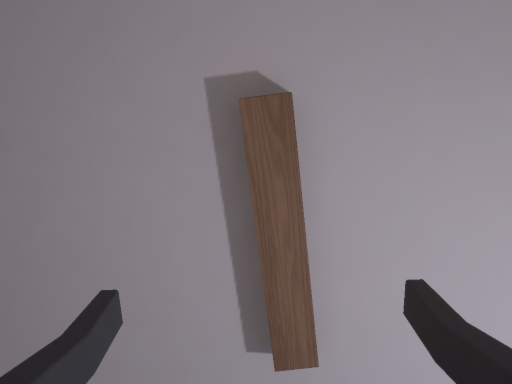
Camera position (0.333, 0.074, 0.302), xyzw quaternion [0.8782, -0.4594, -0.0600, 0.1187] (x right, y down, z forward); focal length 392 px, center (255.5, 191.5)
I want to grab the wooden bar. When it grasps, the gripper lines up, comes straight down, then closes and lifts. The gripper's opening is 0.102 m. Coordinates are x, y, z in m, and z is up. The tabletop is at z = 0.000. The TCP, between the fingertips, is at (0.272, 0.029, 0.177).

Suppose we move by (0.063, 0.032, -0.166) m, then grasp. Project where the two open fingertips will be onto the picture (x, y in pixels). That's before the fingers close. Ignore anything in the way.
(200, 95) and (342, 89)

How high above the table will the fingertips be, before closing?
0.011 m

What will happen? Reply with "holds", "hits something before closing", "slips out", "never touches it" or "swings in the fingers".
holds

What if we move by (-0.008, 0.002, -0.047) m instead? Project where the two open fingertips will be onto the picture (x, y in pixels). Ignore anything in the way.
(140, 264) and (353, 257)

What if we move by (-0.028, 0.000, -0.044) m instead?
(122, 299) and (333, 292)

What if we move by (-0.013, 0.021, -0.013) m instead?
(68, 287) and (329, 278)

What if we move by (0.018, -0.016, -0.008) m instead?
(188, 283) and (460, 274)

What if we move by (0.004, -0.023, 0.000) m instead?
(180, 330) and (459, 321)
